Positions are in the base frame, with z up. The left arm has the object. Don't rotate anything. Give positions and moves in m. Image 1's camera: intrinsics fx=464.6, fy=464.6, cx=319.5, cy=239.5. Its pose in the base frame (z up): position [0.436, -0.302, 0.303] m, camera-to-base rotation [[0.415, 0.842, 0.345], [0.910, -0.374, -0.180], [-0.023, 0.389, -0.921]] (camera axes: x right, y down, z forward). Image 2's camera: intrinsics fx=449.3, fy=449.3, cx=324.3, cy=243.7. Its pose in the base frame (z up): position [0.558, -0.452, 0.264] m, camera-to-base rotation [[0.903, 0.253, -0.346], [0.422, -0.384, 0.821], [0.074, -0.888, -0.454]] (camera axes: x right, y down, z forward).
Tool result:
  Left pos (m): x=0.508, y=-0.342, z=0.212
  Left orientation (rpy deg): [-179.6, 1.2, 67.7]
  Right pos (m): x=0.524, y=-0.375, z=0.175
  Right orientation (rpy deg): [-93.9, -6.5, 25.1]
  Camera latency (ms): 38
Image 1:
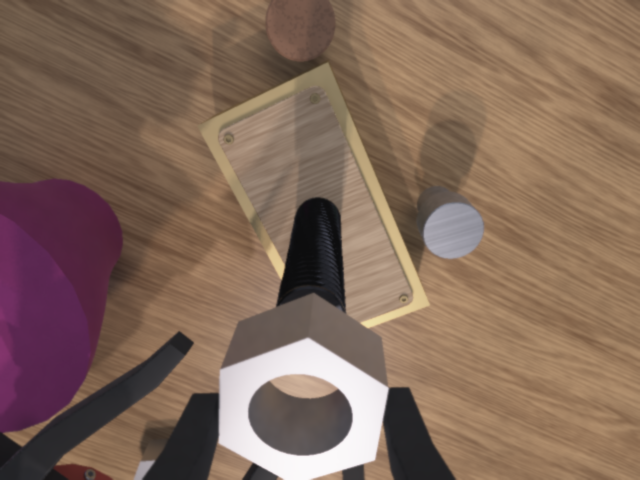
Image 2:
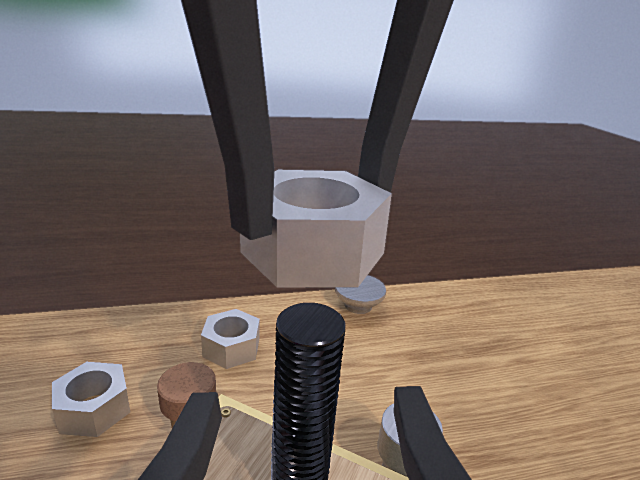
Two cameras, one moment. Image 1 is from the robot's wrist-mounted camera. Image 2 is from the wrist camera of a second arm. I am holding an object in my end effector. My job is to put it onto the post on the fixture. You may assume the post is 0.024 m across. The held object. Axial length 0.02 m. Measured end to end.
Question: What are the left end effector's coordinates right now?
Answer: x=0.508, y=-0.342, z=0.212
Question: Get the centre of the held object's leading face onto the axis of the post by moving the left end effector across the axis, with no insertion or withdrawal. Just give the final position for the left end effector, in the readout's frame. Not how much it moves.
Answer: x=0.509, y=-0.343, z=0.212
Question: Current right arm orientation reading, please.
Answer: [-93.9, -6.5, 25.1]
